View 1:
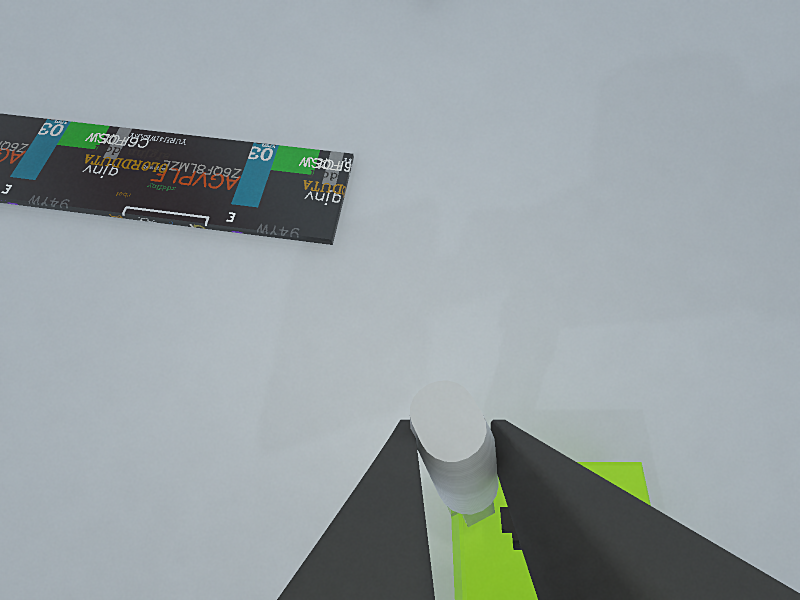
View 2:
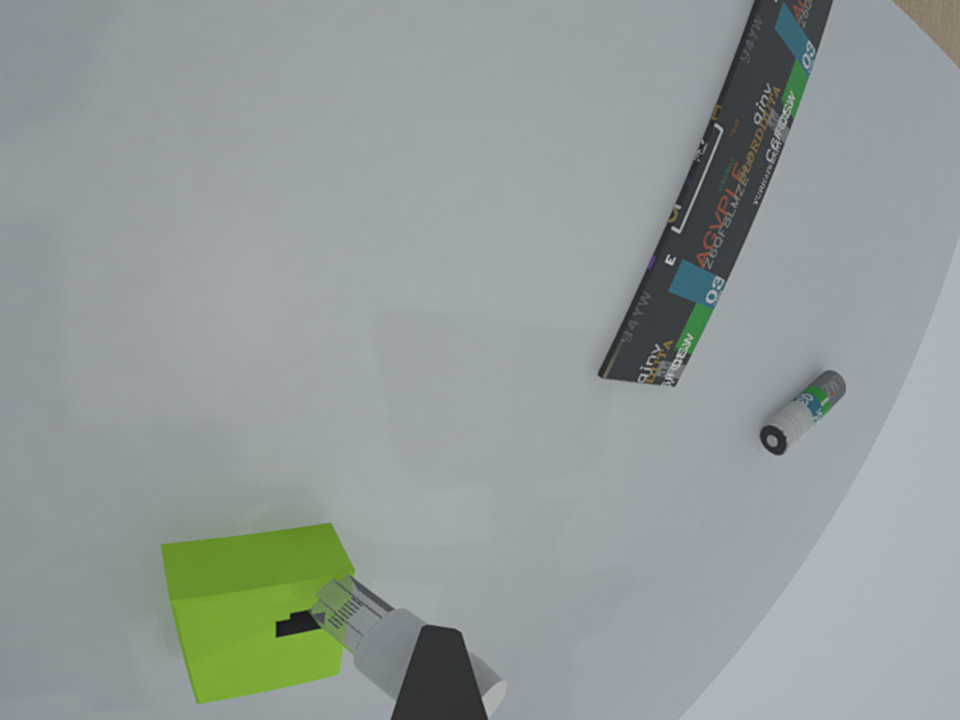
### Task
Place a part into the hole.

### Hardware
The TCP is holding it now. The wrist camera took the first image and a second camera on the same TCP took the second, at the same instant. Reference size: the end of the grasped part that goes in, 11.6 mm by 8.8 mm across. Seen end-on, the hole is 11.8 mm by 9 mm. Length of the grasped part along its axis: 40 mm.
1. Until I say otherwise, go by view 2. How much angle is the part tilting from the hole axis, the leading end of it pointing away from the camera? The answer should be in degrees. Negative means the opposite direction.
7
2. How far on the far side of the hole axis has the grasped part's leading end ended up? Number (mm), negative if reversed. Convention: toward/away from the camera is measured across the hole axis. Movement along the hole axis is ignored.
-11
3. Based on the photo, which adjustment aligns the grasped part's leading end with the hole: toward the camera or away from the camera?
Away
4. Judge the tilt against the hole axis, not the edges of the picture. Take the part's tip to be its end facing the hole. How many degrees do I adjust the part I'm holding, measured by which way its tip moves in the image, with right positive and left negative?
20°
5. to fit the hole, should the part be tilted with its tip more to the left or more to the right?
right
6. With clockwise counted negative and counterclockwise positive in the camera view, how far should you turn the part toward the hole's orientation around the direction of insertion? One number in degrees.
-24°
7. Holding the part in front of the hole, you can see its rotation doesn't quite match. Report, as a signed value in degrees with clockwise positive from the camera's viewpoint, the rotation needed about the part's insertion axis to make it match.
+24 degrees
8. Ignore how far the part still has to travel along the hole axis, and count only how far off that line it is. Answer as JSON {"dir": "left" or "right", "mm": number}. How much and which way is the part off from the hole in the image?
{"dir": "right", "mm": 9}
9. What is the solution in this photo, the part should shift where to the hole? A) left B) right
A
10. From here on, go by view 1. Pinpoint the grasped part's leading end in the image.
(468, 494)
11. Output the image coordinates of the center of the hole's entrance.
(525, 520)
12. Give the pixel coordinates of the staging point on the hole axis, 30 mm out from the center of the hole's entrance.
(577, 537)
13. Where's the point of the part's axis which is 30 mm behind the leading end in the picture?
(453, 443)
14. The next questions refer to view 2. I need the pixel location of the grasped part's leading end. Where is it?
(332, 599)
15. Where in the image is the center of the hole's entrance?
(300, 625)
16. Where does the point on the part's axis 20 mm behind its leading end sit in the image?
(400, 653)
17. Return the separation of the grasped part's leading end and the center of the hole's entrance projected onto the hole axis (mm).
4 mm
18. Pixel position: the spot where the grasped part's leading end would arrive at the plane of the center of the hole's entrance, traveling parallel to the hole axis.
(326, 585)
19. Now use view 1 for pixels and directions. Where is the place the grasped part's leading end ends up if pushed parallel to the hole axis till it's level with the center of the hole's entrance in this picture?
(465, 493)
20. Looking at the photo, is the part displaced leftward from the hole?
Yes
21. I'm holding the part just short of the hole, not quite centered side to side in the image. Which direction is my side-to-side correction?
Rightward.
